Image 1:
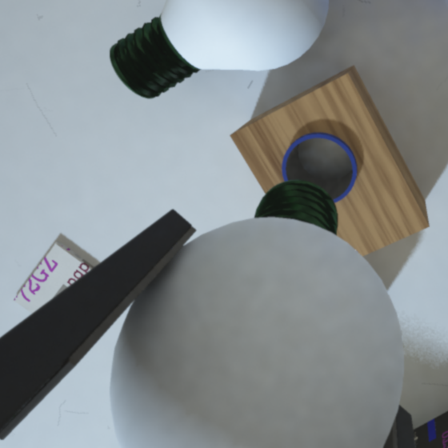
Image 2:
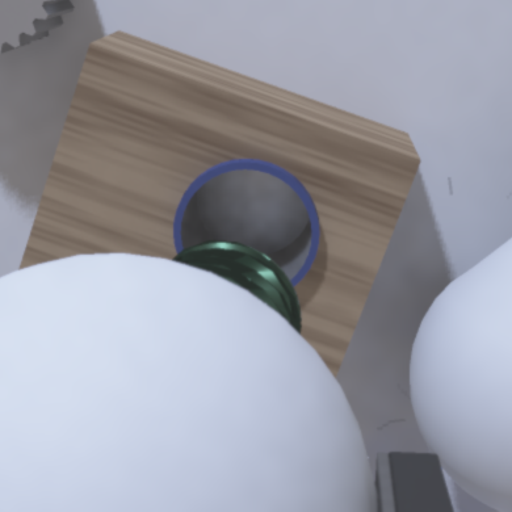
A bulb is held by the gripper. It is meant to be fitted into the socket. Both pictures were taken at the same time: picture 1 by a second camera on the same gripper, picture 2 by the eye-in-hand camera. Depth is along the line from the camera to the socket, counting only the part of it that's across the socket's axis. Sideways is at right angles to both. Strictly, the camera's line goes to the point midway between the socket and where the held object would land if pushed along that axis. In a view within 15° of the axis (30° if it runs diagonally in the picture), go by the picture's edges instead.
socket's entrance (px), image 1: (319, 170)
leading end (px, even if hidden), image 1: (298, 214)
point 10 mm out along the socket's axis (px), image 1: (315, 179)
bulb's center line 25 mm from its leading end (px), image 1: (287, 260)
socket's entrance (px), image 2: (246, 233)
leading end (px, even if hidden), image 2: (226, 313)
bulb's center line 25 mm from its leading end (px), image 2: (188, 382)
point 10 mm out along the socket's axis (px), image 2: (242, 248)
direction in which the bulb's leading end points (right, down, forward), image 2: [0.14, -0.17, 0.97]
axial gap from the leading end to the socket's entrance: 43.1 mm
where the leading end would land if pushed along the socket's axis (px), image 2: (246, 233)
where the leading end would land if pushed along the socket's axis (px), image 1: (318, 170)

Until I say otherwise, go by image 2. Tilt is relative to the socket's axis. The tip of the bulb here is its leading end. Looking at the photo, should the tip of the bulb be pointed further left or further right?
It should be pointed further left.

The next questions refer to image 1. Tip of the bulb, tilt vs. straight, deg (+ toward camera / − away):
3°

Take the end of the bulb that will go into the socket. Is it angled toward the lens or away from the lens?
Toward the lens
